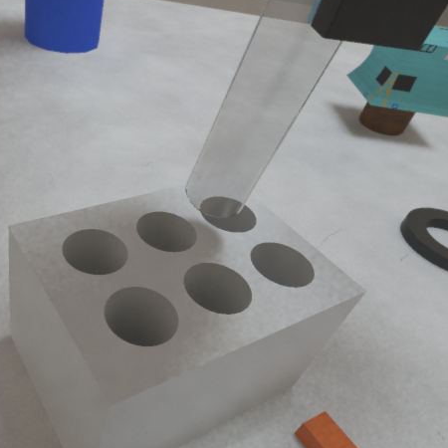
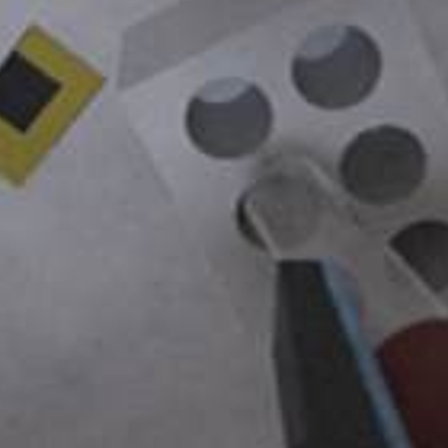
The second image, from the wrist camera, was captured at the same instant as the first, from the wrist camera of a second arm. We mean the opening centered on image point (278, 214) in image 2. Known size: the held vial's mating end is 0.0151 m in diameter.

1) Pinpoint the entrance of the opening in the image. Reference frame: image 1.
(166, 230)

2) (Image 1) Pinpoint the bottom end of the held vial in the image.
(212, 197)

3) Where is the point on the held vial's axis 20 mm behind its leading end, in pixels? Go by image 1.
(246, 133)

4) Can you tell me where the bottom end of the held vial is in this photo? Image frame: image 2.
(284, 193)

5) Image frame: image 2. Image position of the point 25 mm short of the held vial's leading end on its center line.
(327, 250)

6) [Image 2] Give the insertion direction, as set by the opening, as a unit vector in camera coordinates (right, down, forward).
[0.02, -0.35, 0.94]

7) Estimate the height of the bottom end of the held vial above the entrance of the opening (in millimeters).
11.5

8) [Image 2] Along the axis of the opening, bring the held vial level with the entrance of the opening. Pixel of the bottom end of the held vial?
(276, 168)

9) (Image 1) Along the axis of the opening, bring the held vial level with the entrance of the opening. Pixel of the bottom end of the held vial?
(200, 232)

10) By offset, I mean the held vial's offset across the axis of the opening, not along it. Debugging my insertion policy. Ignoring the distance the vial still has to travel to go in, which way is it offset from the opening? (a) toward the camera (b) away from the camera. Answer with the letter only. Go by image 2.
a

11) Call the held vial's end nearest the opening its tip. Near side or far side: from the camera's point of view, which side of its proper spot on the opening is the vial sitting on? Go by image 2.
Near side

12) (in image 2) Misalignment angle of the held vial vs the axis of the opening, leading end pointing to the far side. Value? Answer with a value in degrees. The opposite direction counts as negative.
1
